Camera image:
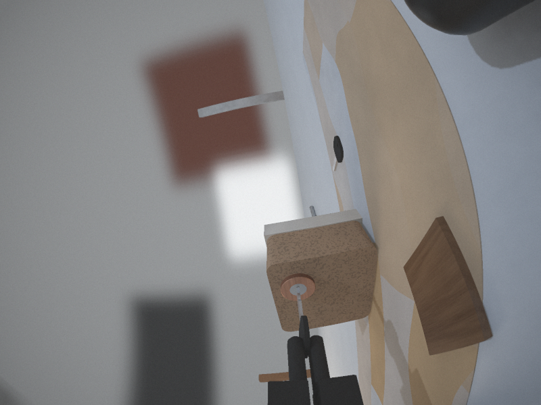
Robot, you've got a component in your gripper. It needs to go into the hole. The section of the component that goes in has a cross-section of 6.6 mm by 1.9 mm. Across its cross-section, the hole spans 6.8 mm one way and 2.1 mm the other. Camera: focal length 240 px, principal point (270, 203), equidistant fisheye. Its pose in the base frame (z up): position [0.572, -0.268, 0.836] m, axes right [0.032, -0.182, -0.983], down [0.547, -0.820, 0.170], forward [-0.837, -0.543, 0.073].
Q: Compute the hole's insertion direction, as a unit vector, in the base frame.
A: [-0.99, -0.14, 0.00]

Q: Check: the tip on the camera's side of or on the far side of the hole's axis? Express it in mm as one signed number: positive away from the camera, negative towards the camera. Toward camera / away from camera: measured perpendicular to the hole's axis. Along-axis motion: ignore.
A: -4.2

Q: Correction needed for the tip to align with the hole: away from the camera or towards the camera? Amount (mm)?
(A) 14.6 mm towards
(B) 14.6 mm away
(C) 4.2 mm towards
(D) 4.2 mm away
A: D

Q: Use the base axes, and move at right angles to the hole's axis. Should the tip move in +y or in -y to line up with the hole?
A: -y

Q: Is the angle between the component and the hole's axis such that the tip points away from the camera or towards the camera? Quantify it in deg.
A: 0 degrees

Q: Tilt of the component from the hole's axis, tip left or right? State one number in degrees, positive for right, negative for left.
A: 0

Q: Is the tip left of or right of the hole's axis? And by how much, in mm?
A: 0.3 mm left

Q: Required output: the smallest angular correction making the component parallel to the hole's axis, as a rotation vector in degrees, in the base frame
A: [0, 0, 0]

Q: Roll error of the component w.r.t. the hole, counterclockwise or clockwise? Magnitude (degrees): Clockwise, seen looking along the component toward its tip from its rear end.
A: Can't tell exactly from this view: somewhere between 28 degrees clockwise and 11 degrees counterclockwise. I'd look again from closer, or from another side.
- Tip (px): (297, 287)
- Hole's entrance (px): (298, 289)
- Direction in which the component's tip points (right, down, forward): [-0.01, -0.43, 0.90]
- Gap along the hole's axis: 2.1 mm
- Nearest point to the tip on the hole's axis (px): (298, 291)
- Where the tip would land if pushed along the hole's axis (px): (297, 285)
